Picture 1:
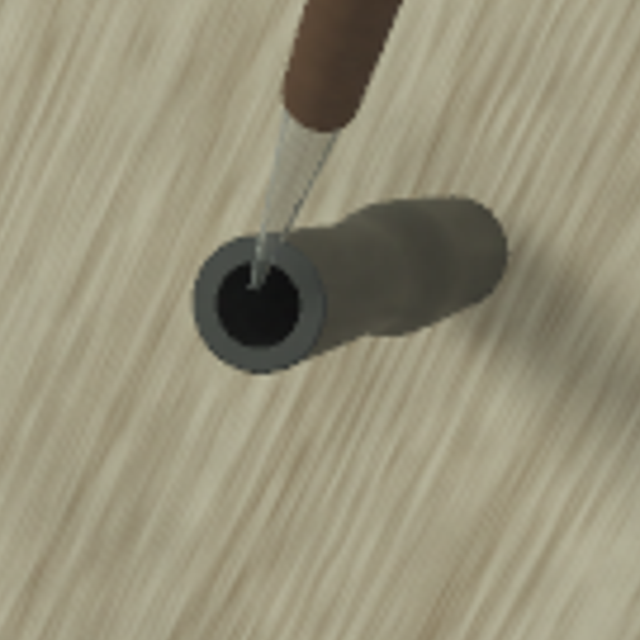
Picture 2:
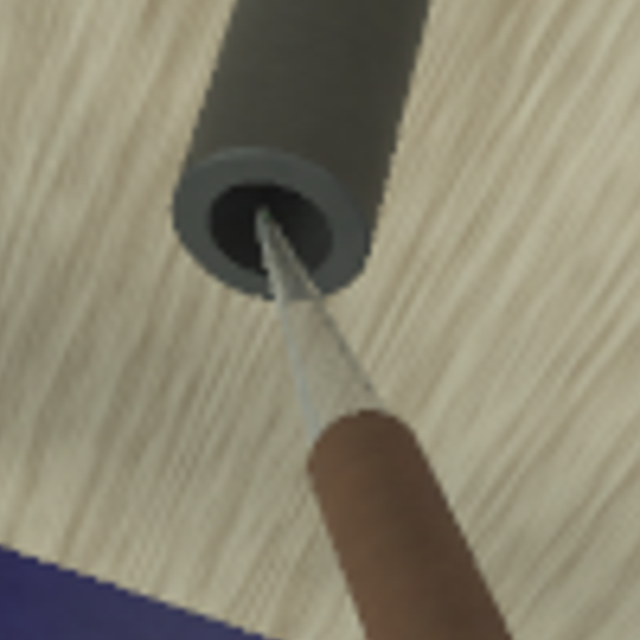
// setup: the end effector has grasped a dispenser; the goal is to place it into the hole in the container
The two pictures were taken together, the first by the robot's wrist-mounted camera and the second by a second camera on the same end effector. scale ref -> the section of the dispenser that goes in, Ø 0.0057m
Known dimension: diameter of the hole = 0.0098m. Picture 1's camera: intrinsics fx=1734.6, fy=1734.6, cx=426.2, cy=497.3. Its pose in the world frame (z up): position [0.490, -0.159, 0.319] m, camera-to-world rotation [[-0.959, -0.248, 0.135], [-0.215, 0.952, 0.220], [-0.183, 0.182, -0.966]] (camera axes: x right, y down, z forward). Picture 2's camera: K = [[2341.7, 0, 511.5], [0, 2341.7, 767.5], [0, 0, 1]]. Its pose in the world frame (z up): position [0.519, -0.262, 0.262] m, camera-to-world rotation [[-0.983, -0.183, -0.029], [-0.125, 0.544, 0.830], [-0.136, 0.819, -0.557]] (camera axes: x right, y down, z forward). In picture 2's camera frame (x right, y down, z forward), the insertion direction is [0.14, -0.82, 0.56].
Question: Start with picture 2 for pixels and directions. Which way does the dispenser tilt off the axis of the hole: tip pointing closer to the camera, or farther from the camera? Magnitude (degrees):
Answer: farther, 30°
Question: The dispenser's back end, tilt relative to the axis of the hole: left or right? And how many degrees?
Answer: right, 11°
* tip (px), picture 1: [255, 286]
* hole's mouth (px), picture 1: [257, 305]
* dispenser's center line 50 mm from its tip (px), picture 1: [322, 90]
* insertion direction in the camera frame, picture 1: [0.18, -0.18, 0.97]
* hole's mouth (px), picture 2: [270, 231]
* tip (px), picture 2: [262, 215]
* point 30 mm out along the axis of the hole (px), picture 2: [187, 528]
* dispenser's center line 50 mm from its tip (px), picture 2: [368, 470]
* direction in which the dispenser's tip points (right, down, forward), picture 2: [-0.21, -0.50, 0.84]
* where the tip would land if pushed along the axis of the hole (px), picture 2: [263, 209]
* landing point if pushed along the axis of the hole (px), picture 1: [256, 285]
